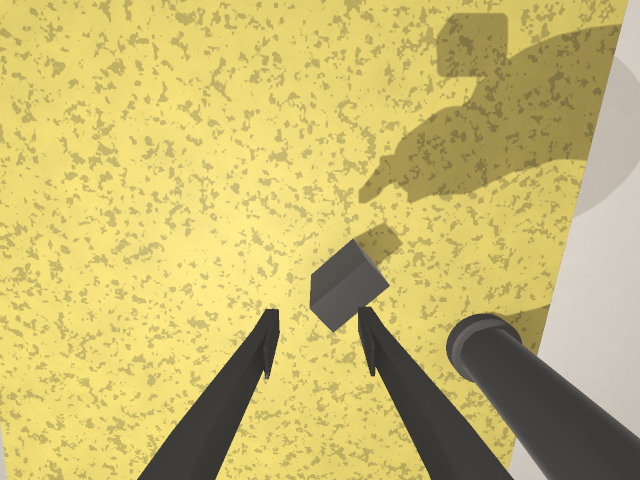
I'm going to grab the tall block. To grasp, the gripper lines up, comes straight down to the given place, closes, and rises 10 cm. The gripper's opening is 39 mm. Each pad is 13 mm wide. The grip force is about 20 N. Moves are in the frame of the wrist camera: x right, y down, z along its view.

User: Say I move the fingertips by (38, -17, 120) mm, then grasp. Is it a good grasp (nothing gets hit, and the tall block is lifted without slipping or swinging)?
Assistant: No

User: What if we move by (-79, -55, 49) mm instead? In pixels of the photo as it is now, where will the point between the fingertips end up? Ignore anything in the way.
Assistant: (198, 216)

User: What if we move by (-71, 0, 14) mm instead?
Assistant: (187, 313)

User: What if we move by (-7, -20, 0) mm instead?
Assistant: (303, 280)

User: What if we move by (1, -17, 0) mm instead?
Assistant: (320, 286)

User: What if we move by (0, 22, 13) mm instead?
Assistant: (318, 353)

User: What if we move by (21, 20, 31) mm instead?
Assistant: (353, 340)

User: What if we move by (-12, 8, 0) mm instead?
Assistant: (295, 336)

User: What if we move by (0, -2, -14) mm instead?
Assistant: (318, 324)
